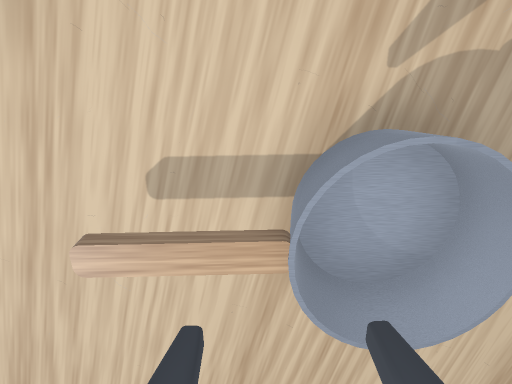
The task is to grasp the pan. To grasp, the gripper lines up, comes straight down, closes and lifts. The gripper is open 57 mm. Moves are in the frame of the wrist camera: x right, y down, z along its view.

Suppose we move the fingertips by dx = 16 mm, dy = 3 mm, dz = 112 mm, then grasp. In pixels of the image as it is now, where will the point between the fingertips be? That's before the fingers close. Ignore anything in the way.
(294, 268)

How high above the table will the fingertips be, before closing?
31 mm

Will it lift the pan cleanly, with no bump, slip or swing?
No

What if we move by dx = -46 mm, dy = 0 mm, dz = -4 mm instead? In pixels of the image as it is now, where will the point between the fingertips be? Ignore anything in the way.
(148, 339)

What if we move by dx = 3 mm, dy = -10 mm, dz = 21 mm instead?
(287, 288)

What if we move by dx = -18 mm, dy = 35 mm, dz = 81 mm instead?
(242, 334)

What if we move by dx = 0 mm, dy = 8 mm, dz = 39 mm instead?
(276, 314)
